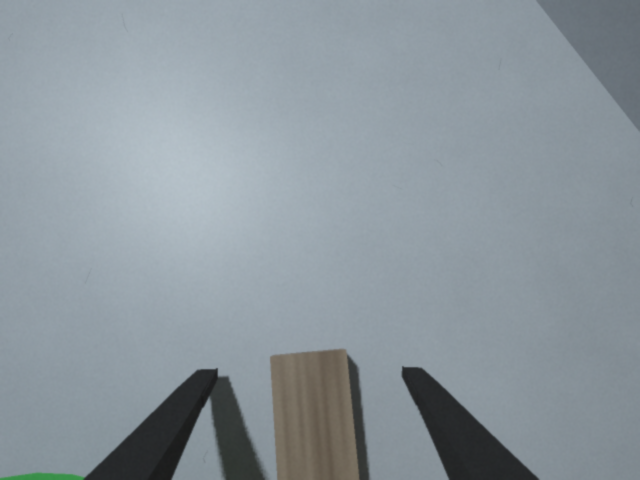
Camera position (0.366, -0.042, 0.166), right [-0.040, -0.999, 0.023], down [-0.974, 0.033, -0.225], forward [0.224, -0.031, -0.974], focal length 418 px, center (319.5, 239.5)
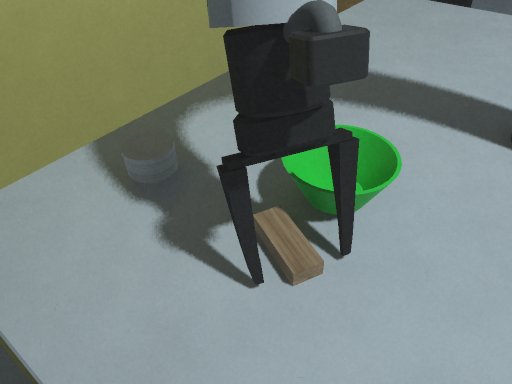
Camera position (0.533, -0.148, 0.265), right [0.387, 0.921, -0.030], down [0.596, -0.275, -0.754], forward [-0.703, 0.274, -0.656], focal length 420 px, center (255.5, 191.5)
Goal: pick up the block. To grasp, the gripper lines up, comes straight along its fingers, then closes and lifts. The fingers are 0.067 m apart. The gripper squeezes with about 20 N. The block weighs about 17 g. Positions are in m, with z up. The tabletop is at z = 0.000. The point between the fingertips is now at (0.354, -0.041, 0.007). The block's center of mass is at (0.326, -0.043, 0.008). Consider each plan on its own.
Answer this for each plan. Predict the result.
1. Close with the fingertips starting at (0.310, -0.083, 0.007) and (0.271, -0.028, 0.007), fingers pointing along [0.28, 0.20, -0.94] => It slips out as the fingers close.
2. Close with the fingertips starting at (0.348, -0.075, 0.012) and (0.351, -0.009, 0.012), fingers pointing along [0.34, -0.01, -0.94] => It's held firmly, and lifts cleanly.
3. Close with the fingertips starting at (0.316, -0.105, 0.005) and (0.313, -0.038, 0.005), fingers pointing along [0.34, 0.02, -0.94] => A finger hits the block on the way in.
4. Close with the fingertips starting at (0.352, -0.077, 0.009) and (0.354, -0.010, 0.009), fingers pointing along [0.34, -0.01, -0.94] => It's held firmly, and lifts cleanly.
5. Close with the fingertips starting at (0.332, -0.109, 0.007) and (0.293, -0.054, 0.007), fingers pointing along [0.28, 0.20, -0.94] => A finger hits the block on the way in.
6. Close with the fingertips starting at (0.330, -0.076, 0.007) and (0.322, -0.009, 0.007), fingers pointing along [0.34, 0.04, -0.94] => A finger hits the bowl on the way in.
